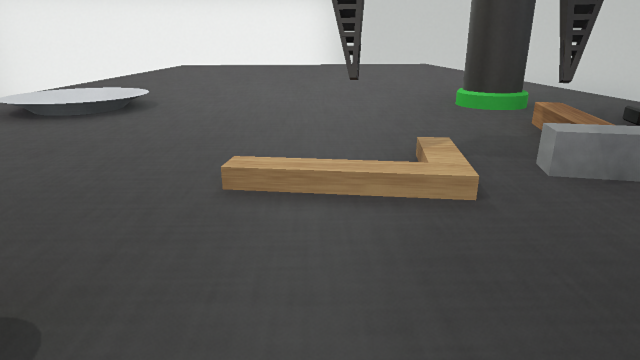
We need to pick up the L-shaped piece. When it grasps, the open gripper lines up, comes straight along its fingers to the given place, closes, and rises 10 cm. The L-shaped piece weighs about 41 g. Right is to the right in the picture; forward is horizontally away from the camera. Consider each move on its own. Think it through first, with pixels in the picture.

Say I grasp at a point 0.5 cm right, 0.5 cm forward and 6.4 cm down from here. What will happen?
Open fingertips: [362, 179] and [542, 191]
Their height above the table: -0.2 cm
Way in: a finger hits the table at [542, 186].
Answer: A finger hits the table on the way in.

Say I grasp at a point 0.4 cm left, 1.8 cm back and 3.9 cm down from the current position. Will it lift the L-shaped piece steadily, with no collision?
Open fingertips: [352, 151] and [557, 162]
Their height above the table: 2.3 cm
Way in: clear.
Between the pads: nothing. They close 0.9 cm short of it.
Answer: No

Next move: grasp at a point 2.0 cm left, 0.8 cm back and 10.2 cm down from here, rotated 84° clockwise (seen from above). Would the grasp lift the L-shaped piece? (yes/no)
Open fingertips: [419, 303] and [401, 215]
Their height above the table: -4.0 cm
Way in: a finger hits the L-shaped piece at [445, 146].
Answer: no

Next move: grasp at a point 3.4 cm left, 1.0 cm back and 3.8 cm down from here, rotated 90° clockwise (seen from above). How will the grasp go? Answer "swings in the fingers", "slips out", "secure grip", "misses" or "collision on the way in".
Open fingertips: [387, 182] and [394, 132]
Their height above the table: 2.3 cm
Way in: clear.
Between the pads: nothing. They close 1.0 cm short of it.
Answer: misses
